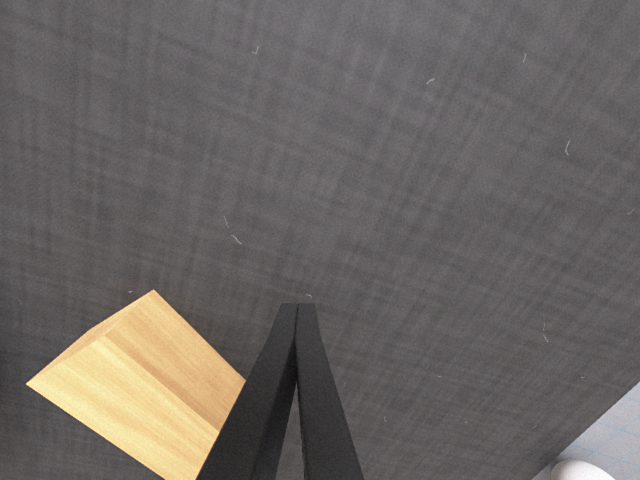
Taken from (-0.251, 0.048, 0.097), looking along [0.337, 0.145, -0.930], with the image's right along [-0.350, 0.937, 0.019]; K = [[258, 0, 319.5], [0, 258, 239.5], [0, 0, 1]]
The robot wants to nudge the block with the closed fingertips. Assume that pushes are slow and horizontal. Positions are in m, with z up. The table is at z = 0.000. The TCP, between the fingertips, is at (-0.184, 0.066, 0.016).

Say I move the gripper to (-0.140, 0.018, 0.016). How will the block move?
It slides, and turns counterclockwise by about 20° (seen from above).

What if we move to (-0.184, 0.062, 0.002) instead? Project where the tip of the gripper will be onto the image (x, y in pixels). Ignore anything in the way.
(291, 303)

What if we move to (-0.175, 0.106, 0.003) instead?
(374, 347)

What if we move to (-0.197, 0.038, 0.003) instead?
(244, 264)

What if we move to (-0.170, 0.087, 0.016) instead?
(335, 365)

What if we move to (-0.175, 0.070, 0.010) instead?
(301, 337)
